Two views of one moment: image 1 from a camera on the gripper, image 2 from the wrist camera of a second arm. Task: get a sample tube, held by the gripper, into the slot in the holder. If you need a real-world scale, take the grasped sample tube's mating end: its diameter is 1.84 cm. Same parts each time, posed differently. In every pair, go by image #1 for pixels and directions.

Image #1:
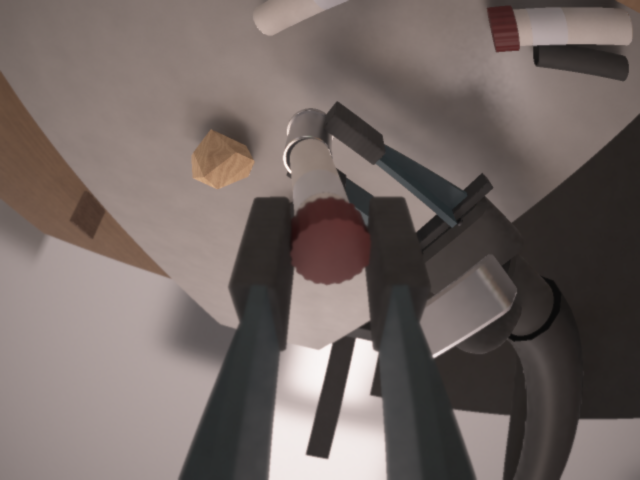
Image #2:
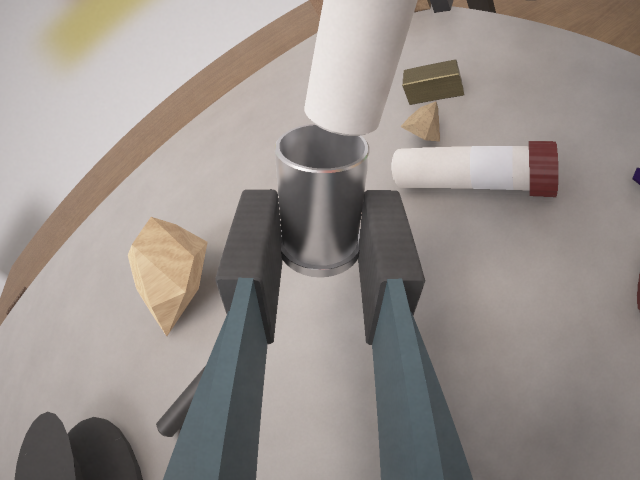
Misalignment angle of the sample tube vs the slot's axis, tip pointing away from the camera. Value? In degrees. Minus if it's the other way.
+6.3

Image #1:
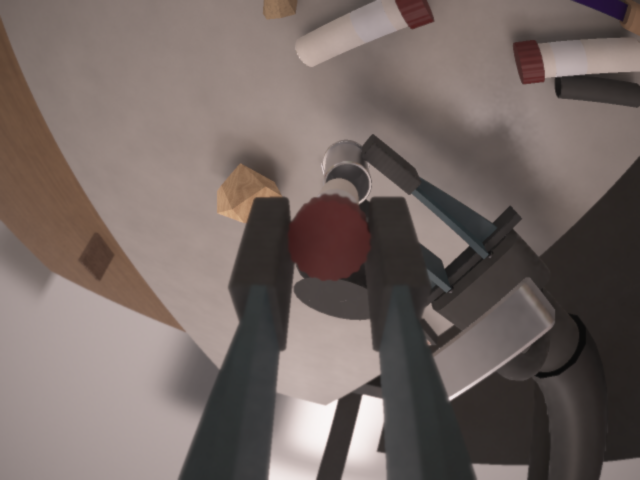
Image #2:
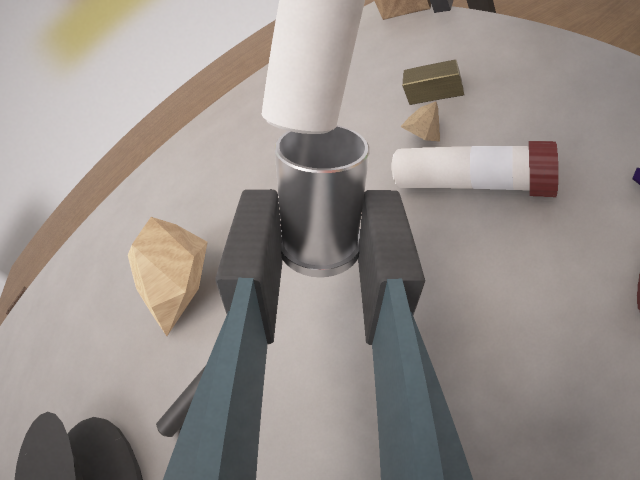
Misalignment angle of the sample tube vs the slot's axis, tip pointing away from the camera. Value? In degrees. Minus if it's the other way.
+14.2

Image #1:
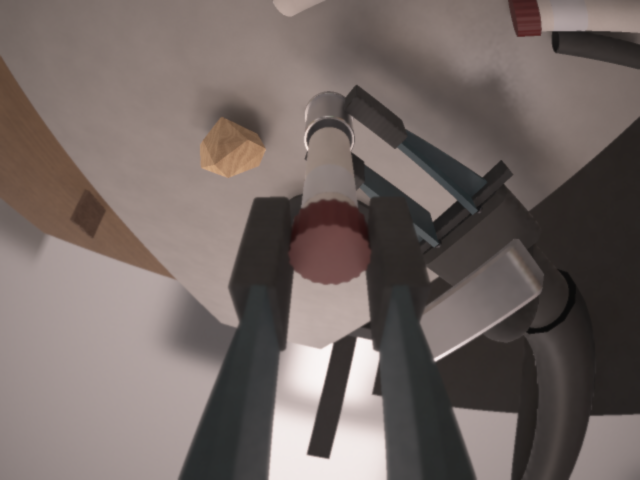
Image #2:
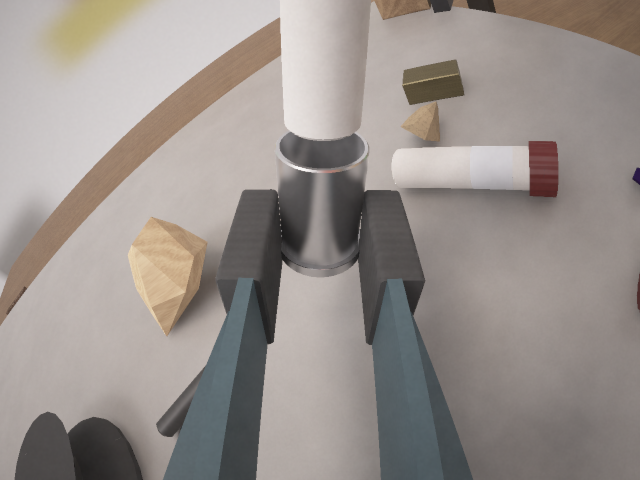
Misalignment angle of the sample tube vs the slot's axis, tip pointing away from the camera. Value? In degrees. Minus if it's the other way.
0.0
